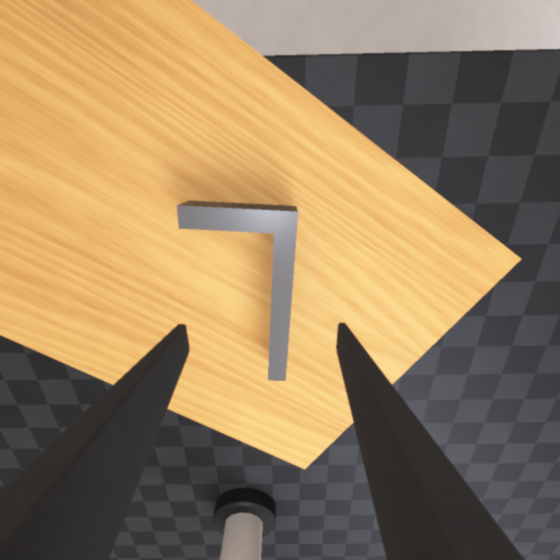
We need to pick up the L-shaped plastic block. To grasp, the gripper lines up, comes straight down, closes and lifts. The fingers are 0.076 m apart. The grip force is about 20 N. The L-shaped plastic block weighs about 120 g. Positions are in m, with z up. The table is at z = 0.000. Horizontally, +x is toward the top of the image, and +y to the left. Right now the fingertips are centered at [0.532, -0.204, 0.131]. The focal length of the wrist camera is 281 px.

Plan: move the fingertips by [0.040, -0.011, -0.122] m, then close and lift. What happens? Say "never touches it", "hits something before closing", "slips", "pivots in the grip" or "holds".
hits something before closing

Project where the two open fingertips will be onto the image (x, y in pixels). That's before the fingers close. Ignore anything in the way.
[238, 216] and [327, 215]

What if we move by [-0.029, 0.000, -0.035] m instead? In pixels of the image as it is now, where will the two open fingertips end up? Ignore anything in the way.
[209, 343] and [323, 343]

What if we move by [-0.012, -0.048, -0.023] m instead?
[282, 331] and [408, 330]

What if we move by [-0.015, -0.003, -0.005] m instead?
[200, 355] and [339, 354]

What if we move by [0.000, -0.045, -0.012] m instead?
[275, 324] and [414, 323]

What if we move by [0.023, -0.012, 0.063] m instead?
[151, 399] and [431, 397]

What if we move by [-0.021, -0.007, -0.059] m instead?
[225, 315] and [329, 314]

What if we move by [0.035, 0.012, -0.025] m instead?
[171, 257] and [311, 256]
